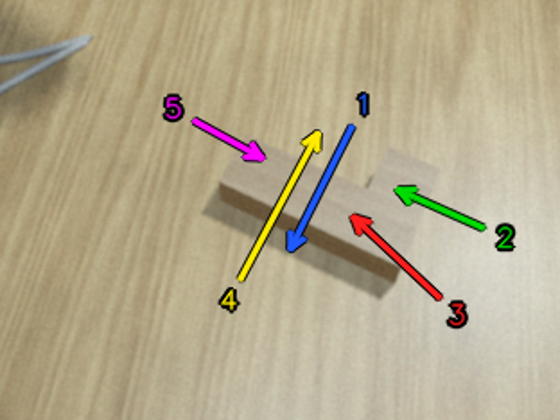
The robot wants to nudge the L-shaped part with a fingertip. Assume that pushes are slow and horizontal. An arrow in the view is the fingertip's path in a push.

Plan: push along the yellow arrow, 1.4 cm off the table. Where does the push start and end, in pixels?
From (240, 278) to (317, 133)

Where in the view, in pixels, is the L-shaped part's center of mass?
(337, 203)

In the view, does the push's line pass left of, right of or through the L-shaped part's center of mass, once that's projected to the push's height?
Left of it

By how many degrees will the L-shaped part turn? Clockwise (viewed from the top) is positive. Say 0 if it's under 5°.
53
